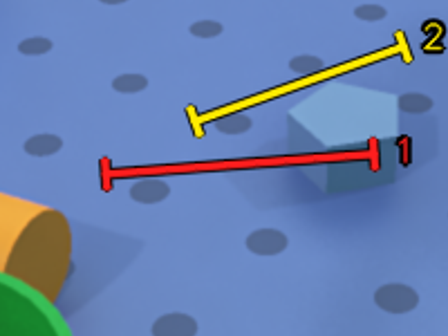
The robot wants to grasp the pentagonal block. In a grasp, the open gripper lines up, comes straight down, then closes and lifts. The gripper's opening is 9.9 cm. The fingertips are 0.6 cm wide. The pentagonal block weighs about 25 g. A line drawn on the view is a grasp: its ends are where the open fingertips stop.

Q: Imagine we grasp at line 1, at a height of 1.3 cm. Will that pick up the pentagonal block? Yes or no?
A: No
